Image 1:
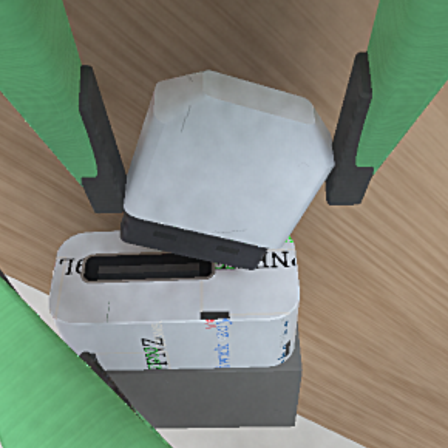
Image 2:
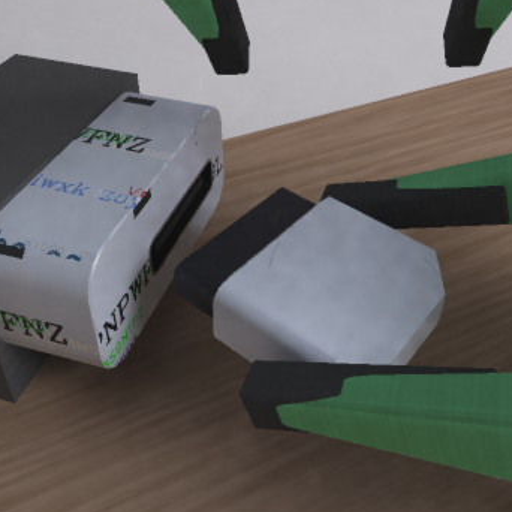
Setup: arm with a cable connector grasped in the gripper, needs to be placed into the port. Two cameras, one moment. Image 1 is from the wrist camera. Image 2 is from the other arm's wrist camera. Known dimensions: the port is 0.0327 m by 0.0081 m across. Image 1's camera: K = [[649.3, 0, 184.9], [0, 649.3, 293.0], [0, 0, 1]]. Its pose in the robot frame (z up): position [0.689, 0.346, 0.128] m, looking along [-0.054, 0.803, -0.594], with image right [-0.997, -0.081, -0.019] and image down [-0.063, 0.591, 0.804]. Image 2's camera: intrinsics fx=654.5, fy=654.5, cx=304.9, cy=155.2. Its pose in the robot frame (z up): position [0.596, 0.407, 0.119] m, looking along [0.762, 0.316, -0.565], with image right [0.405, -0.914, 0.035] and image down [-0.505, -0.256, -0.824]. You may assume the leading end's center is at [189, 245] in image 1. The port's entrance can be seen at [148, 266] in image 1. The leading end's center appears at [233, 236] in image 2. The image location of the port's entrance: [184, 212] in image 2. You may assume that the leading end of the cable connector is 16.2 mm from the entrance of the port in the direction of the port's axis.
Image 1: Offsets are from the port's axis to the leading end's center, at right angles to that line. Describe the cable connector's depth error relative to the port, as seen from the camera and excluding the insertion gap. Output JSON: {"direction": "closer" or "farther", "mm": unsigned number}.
{"direction": "closer", "mm": 8.9}
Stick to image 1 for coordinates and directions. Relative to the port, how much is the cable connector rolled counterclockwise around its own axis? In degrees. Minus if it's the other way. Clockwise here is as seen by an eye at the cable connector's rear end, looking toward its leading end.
0
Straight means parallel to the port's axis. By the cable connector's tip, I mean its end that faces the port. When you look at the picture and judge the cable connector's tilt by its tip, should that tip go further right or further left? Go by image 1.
The tip should go further right.
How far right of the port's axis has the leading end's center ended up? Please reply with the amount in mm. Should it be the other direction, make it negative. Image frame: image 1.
10.6
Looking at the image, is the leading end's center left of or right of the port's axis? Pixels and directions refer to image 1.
right
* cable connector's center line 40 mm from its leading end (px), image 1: [257, 101]
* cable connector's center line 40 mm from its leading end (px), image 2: [409, 341]
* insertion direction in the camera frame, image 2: [-0.97, -0.17, 0.19]
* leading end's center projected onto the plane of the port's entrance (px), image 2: [157, 220]
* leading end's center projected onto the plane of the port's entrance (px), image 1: [194, 288]
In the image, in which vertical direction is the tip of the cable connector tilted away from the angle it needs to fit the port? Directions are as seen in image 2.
Up
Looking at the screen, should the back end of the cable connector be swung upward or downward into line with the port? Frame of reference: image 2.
upward
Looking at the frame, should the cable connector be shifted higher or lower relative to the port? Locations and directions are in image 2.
Higher
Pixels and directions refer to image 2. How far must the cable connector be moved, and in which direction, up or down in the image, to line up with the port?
2.7 mm up
